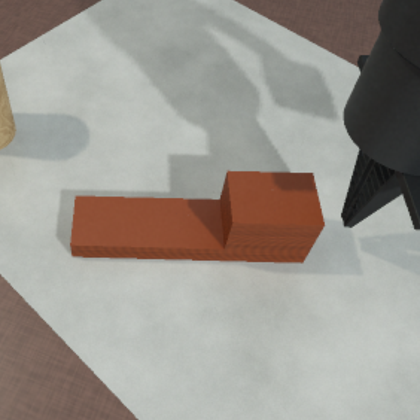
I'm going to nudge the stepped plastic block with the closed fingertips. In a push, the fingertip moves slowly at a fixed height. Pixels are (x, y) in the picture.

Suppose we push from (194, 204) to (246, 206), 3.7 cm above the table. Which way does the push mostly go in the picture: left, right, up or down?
right

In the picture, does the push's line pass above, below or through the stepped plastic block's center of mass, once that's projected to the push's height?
Through it

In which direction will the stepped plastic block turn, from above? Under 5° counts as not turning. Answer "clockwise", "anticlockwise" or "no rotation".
no rotation
